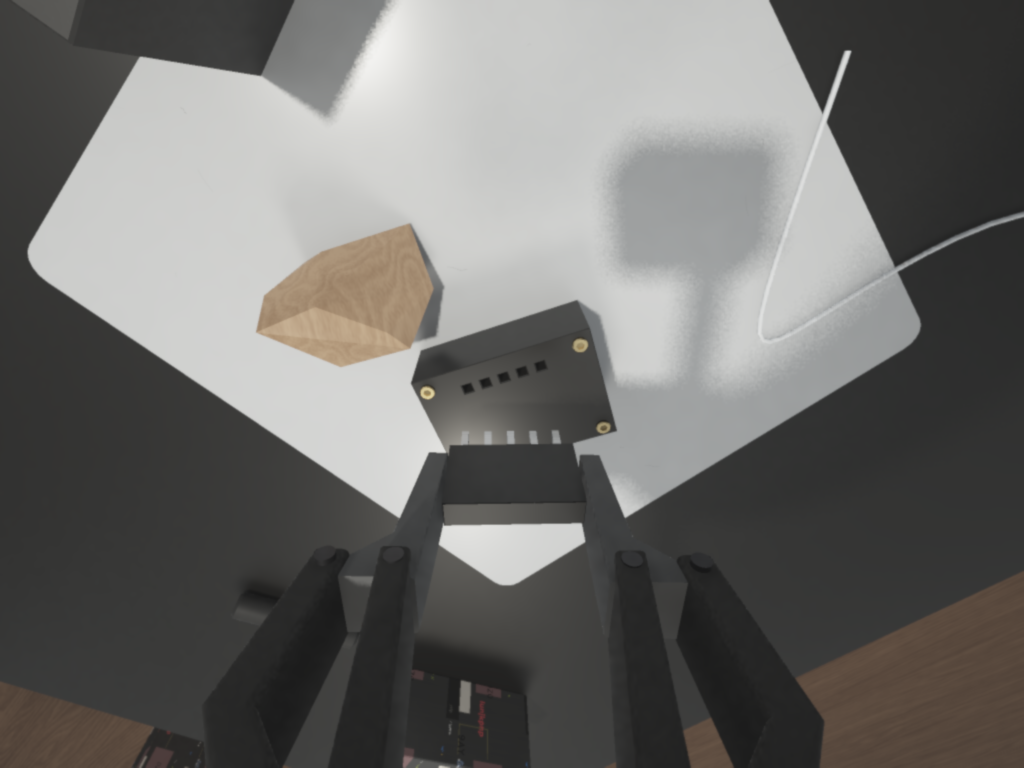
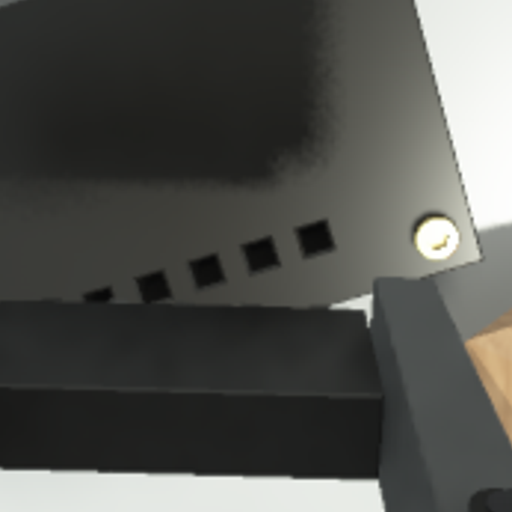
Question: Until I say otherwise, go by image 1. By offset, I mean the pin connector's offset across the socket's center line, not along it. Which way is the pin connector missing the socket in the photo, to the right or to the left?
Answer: It's missing it to the right.

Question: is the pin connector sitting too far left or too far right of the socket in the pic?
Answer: too far right

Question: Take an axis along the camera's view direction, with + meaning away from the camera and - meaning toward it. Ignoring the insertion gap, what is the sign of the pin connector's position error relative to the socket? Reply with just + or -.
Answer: +

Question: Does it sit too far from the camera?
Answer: Yes.

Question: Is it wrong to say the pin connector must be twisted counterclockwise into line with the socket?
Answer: No

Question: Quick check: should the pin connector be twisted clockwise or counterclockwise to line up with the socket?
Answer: counterclockwise
